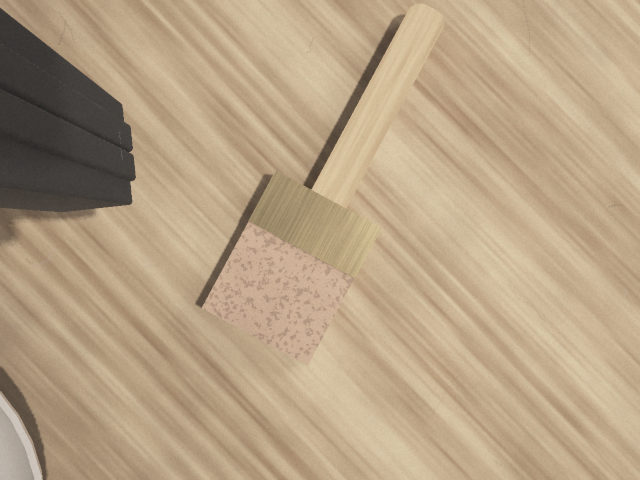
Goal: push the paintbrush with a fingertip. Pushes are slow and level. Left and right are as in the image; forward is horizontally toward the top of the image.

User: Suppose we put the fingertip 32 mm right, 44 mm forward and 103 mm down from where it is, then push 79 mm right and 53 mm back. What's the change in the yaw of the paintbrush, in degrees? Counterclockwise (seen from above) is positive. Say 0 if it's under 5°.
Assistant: -52
